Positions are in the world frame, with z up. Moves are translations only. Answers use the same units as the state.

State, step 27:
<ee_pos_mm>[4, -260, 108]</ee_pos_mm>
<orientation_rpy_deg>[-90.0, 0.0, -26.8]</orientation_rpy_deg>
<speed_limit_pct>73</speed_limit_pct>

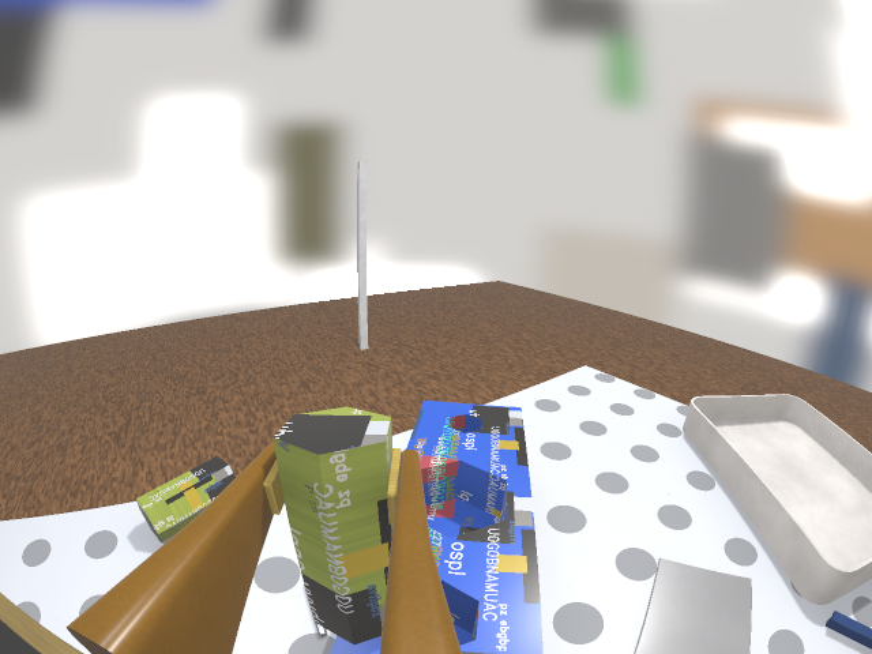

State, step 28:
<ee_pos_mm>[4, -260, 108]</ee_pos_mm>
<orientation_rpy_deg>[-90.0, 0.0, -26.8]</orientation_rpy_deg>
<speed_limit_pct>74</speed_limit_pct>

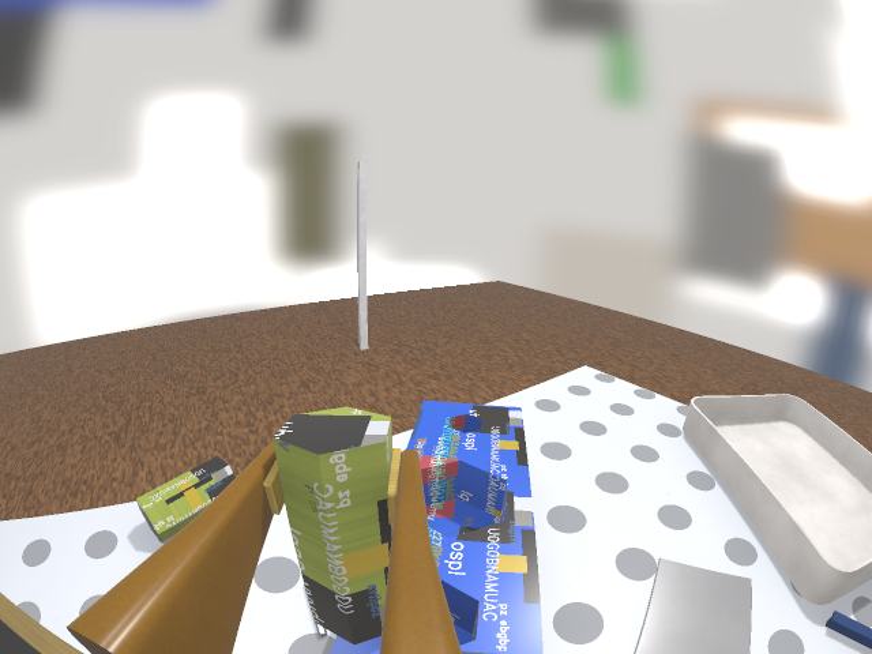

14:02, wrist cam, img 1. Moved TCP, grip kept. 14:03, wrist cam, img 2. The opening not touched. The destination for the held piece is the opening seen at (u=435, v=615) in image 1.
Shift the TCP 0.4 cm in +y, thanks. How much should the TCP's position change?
[0, 4, 0]
